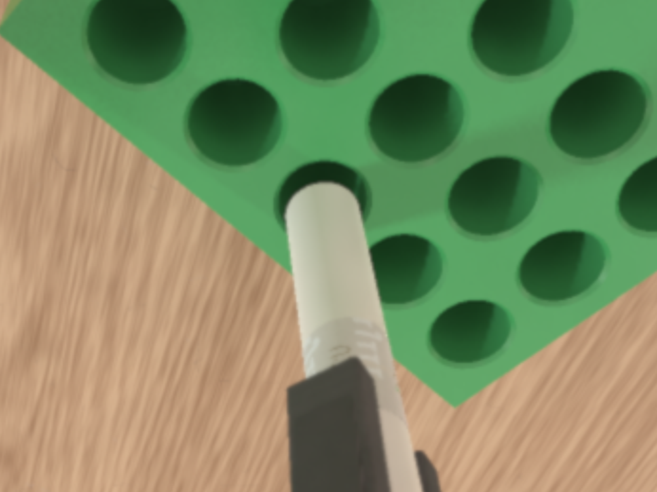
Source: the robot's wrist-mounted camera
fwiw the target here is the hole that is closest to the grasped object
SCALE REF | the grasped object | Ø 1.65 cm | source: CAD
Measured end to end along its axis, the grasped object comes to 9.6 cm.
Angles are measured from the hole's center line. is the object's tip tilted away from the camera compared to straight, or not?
no
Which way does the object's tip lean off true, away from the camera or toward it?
Toward
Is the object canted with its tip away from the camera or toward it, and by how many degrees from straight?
Tip toward the camera, 2°
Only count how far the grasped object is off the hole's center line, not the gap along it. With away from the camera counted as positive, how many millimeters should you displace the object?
-1.9 mm
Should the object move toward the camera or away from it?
toward
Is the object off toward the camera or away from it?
away
